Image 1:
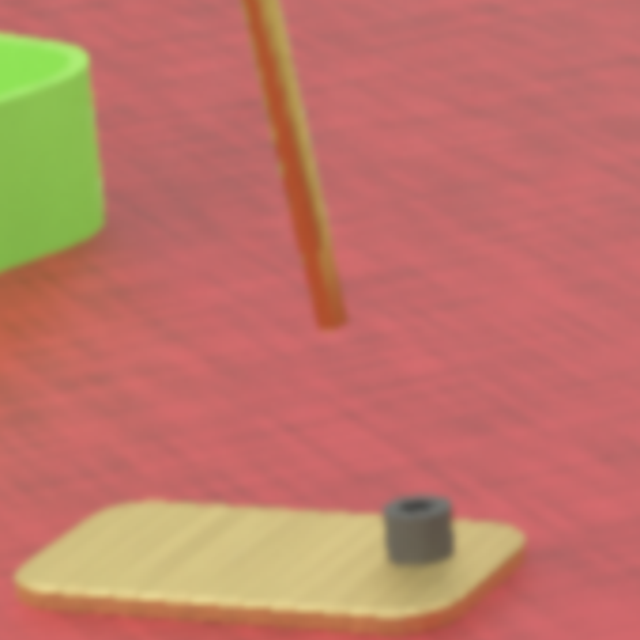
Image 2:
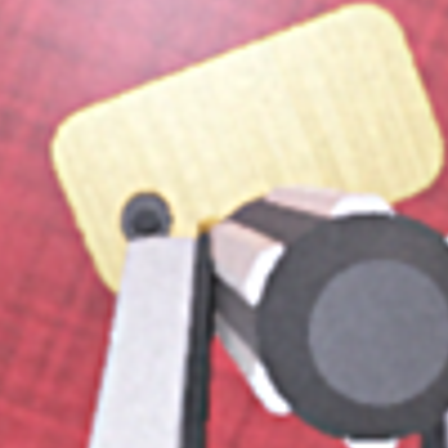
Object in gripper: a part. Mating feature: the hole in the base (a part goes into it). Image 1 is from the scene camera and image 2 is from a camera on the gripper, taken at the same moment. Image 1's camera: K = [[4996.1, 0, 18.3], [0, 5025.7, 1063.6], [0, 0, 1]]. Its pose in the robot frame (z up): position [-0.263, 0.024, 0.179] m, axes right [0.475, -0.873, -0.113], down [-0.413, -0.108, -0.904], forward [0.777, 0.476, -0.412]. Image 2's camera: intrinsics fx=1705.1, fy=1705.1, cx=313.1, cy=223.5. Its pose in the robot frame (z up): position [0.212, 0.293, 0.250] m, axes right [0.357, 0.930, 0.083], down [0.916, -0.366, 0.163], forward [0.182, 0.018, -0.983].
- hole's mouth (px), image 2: (146, 222)
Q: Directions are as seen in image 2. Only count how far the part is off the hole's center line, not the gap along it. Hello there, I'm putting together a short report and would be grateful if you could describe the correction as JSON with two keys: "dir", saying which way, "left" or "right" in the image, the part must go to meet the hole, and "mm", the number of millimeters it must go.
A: {"dir": "left", "mm": 9.4}
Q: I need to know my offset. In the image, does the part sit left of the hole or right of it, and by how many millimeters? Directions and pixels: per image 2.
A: Right of it, 9.4 mm
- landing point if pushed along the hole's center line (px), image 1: (348, 498)
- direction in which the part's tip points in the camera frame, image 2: [-0.14, -0.04, 0.99]
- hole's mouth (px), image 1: (417, 506)
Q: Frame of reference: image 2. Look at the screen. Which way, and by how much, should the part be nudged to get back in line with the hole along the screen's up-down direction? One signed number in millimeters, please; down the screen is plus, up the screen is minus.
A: +2.3 mm
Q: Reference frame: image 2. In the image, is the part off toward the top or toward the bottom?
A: Top
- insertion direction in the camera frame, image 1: [0.11, 0.90, 0.41]
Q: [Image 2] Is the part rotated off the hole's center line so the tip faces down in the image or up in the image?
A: down
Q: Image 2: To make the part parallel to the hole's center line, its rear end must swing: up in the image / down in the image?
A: down
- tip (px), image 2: (209, 229)
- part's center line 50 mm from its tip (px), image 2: (244, 250)
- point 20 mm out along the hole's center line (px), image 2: (144, 245)
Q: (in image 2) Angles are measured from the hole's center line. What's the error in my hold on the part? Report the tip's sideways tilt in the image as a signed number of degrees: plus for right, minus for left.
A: -3°
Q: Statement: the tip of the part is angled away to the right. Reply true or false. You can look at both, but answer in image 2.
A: false
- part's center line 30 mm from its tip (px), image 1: (278, 83)
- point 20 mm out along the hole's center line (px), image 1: (403, 343)
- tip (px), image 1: (333, 325)
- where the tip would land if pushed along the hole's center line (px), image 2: (206, 206)
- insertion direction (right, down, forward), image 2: [-0.08, -0.16, 0.98]
